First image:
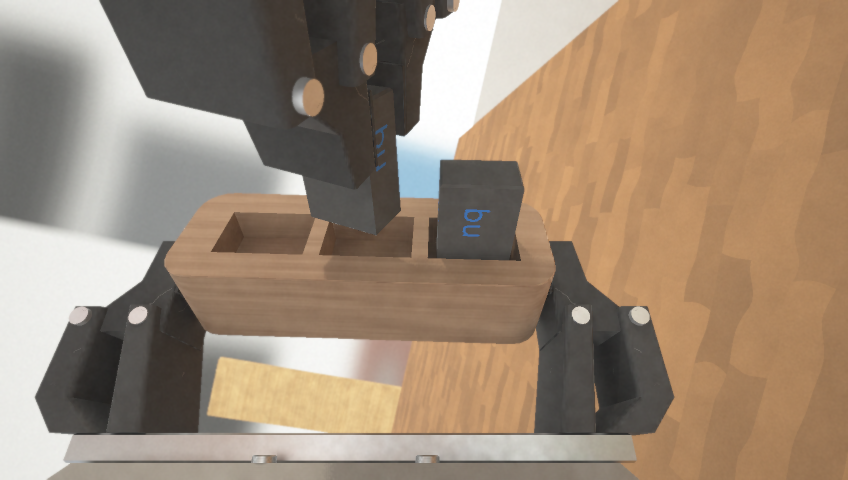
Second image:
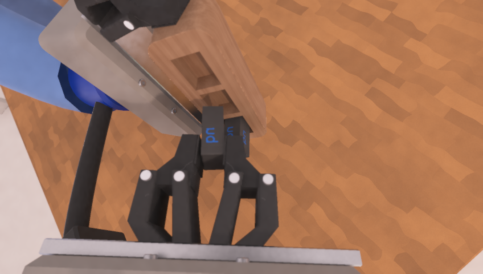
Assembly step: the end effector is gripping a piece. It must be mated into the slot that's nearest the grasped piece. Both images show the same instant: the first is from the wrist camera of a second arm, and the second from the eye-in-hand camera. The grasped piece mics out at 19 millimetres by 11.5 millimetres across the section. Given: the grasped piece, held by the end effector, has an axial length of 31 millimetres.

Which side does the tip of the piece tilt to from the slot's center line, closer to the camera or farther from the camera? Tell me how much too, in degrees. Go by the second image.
5° farther
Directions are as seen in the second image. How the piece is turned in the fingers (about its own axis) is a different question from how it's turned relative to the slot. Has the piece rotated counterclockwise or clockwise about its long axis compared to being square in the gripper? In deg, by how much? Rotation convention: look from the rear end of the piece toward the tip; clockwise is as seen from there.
4° clockwise
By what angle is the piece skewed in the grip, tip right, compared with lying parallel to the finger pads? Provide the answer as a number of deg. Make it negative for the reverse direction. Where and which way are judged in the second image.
-6
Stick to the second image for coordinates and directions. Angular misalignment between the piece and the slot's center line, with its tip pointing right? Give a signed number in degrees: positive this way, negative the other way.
-5
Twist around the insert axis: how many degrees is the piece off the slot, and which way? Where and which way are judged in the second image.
25°, clockwise
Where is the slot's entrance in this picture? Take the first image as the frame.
(369,235)
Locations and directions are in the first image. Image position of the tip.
(356,215)
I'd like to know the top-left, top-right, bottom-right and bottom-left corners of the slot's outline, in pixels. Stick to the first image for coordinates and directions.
(331,214), (414,216), (411,257), (318,255)
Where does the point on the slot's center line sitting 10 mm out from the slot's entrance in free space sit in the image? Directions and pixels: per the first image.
(365,205)
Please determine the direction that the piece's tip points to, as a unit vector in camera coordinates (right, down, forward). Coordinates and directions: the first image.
[0.02, 0.81, 0.59]
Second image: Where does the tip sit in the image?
(213,116)
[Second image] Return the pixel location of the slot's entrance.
(220,104)
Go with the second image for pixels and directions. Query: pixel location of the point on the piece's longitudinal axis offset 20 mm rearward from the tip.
(213,145)
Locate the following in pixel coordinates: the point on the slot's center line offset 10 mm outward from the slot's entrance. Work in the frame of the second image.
(219,117)
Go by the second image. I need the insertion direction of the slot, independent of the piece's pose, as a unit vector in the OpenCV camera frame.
[0.03, -0.88, 0.47]
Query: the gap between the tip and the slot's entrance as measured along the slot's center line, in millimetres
9
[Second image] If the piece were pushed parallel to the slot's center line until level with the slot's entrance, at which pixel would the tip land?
(214,103)
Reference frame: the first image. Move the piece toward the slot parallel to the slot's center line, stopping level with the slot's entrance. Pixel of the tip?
(360,242)
